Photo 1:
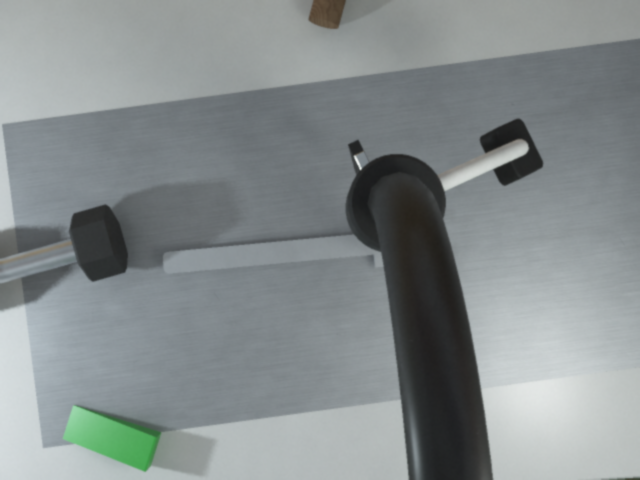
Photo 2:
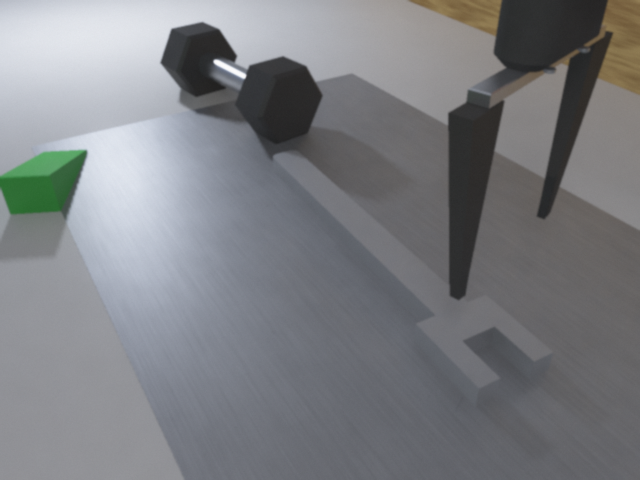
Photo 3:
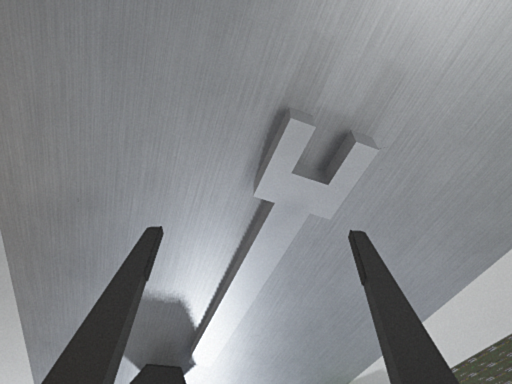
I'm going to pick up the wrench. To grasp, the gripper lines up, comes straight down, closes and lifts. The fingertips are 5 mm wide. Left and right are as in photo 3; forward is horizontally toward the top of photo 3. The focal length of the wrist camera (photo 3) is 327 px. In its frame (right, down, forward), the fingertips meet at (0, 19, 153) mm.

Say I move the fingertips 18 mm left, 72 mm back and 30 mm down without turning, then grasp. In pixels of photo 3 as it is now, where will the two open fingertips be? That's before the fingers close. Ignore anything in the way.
(165, 273) and (293, 276)

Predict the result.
The fingers miss it, and close on air.

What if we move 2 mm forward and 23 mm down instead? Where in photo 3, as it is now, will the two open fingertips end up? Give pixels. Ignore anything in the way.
(172, 196) and (340, 199)

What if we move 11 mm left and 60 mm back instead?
(162, 303) and (312, 306)
